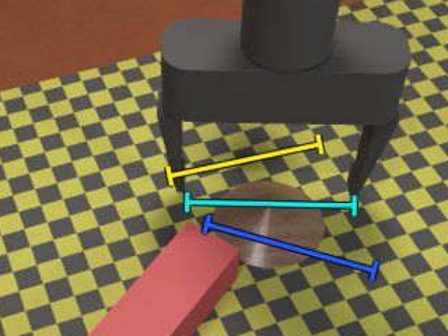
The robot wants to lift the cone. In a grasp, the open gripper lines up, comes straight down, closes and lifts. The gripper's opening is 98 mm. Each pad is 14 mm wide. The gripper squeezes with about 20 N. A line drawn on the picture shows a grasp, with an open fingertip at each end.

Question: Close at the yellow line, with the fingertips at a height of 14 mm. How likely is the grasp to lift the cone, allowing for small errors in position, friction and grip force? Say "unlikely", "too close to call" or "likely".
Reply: unlikely
